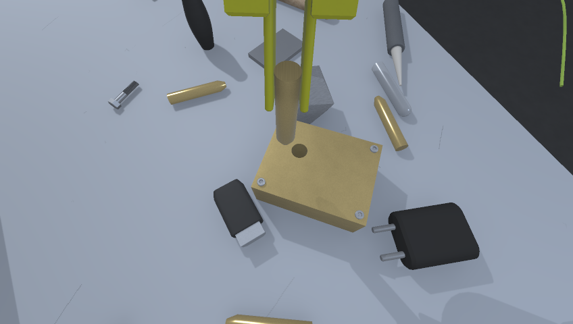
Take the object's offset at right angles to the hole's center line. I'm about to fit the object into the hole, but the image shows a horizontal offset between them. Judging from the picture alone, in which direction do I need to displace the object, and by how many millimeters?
Right, 9.5 mm.
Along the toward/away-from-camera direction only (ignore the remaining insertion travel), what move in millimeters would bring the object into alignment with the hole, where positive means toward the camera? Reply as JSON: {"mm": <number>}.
{"mm": -9.3}
